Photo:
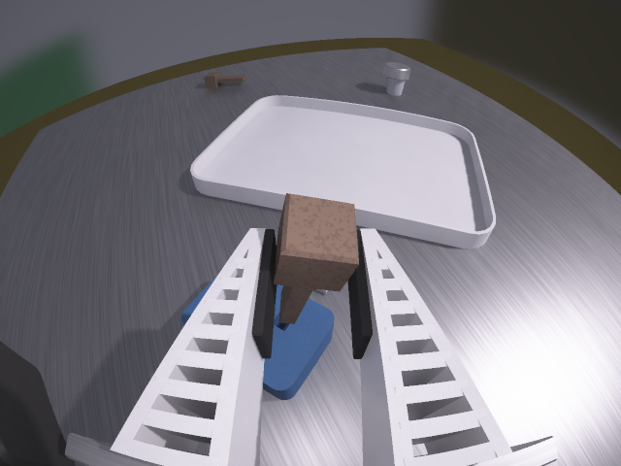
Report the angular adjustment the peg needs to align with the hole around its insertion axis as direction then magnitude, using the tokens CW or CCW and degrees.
CW 31

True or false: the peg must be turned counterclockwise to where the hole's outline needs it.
False

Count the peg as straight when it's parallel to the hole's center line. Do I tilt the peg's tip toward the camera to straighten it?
Yes.

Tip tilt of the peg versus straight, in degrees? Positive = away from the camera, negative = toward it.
+10°

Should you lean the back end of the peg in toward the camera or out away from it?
away

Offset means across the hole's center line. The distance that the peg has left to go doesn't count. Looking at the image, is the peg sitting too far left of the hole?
No

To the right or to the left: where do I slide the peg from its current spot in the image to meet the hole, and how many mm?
To the left, 1 mm

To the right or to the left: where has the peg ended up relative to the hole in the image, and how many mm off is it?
To the right, 1 mm

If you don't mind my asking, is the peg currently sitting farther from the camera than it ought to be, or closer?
closer

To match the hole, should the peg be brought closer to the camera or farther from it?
Farther

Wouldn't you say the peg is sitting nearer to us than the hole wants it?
Yes

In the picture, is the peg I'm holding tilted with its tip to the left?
Yes

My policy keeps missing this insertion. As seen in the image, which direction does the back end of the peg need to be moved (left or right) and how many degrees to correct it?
Left, 11 degrees
